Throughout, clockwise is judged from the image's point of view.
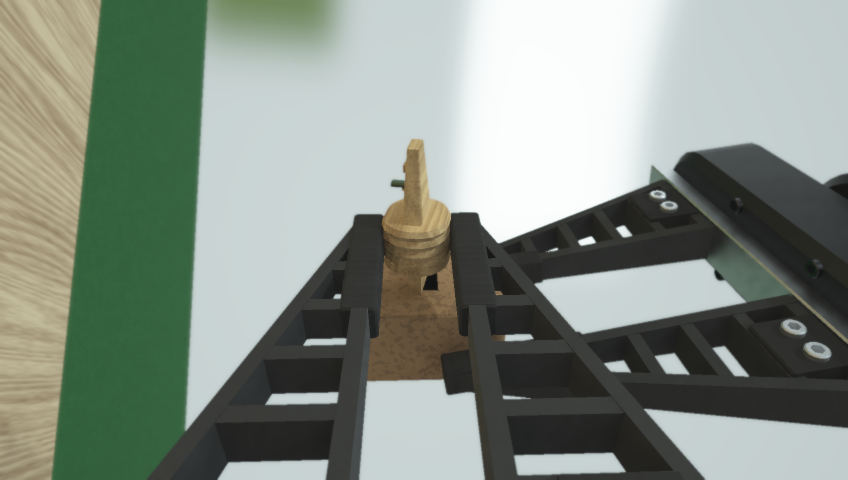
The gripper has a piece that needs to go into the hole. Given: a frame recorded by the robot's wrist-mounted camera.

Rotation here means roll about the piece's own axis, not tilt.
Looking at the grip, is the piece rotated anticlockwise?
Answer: no
